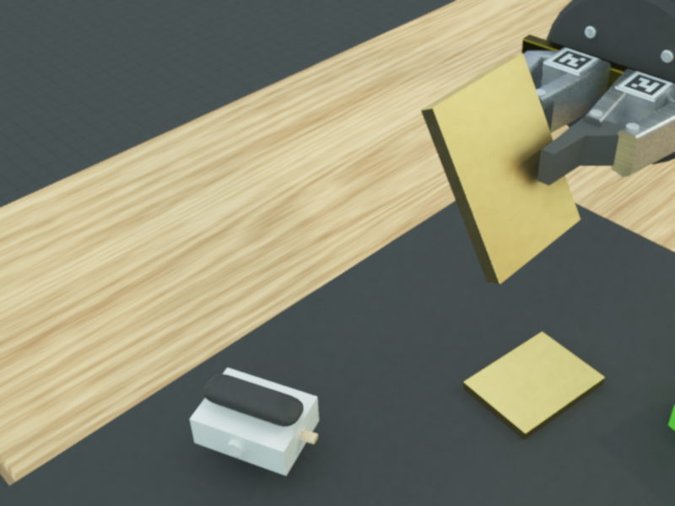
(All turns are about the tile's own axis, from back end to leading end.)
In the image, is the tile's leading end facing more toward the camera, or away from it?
toward

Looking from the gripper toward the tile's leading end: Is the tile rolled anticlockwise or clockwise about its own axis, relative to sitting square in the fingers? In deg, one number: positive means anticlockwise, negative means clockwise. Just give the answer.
-29
